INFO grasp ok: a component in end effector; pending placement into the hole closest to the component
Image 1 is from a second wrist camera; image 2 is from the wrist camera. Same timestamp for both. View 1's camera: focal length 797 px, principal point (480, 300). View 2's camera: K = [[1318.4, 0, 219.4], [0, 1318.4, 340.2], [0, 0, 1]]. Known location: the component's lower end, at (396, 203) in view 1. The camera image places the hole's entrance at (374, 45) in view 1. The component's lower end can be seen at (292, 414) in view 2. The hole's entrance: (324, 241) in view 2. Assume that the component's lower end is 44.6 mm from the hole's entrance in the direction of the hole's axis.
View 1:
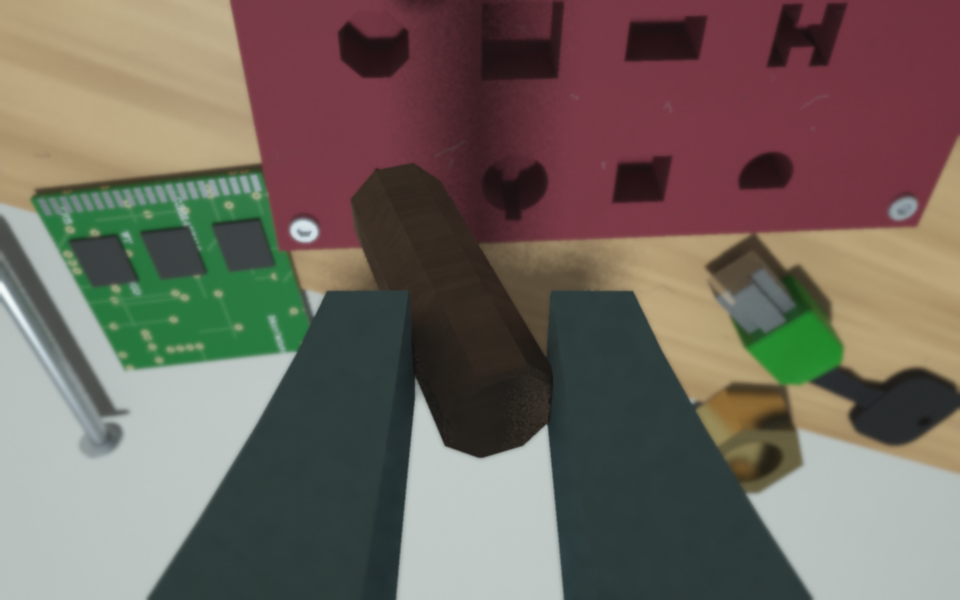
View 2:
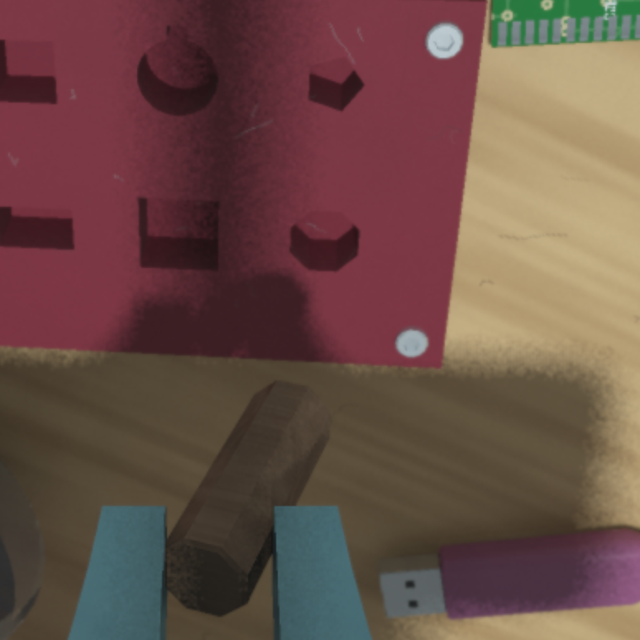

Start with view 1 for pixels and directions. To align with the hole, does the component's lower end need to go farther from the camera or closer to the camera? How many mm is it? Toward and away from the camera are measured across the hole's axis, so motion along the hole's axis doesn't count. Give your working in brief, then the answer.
View 1: leading end at (396, 203), hole at (374, 45)
View 2: leading end at (292, 414), hole at (324, 241)
Let g be the gap along the axis, d the offset away from view 1's camera, and s the offset to the right in view 1
s ≈ 3.5 mm
In view 1 it looks 16.7 mm out along the axis: 0.4 g + 0.92 d - 0.03 s = 16.7
In view 2 it looks 22.3 mm out along the axis: 0.49 g - 0.87 d - 0.12 s = 22.3
Solving: g = 44.5 mm, d = -1.1 mm
So: farther, 1.1 mm

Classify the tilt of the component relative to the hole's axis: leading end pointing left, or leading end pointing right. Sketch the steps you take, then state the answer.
Leading end at (396, 203)
30 mm back along its center line: (490, 391)
If it were straight, that would be at (395, 404)
The difference has a component of 96.0 px right
At about 11.65 px/mm, that's 96.0 / 11.65 = 8.2 mm
Its tail end leans asin(8.2 / 30) = 16° that way, so its leading end points left
So: left

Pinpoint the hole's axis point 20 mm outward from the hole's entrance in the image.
(370, 106)

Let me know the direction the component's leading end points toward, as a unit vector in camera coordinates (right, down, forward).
[-0.35, -0.63, 0.70]

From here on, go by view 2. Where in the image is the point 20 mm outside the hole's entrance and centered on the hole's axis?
(323, 309)

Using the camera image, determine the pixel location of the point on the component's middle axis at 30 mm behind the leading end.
(211, 562)

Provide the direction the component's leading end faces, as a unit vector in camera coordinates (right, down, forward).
[0.35, -0.51, 0.79]

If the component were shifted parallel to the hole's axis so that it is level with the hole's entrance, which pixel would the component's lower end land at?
(301, 244)

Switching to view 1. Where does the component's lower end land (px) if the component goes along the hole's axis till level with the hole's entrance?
(397, 39)

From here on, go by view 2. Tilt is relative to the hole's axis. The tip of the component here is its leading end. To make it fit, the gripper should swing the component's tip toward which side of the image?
Left

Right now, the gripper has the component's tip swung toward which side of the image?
Right
